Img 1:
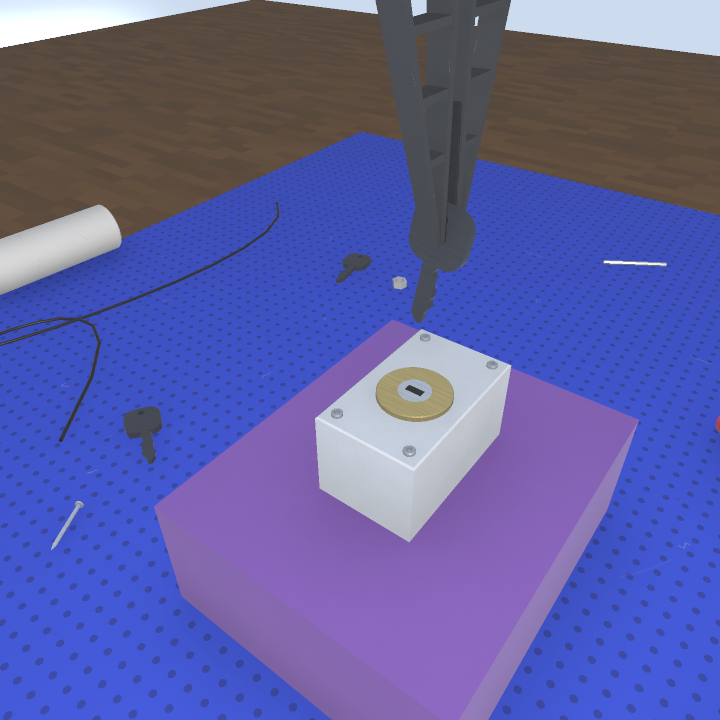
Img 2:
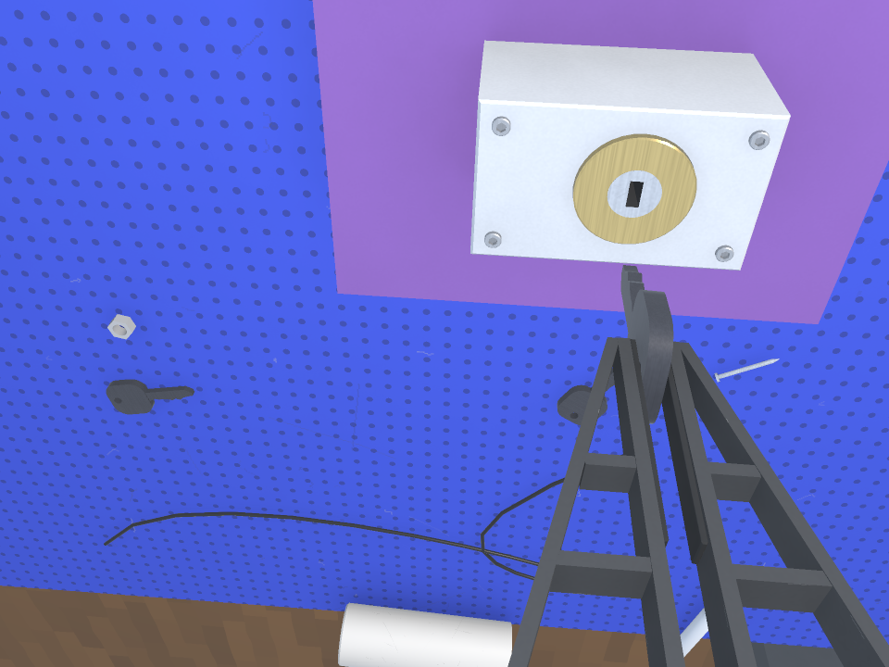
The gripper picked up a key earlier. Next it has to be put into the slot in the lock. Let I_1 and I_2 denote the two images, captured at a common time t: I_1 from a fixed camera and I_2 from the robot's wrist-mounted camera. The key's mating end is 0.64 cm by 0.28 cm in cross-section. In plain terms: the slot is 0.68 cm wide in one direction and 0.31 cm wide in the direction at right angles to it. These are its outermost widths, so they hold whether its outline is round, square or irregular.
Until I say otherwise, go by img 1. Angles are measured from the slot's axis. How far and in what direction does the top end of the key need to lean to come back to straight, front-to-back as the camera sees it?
3° away from the camera
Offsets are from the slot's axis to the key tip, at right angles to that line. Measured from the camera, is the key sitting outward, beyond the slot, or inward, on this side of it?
Outward
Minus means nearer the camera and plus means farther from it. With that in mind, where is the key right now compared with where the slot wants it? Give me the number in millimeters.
+4.3 mm
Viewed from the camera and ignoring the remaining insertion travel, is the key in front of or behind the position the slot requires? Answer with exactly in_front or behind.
behind
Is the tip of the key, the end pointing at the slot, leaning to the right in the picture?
No
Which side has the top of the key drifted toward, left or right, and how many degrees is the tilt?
Right, 9°
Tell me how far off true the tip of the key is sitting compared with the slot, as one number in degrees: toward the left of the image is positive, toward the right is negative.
9°
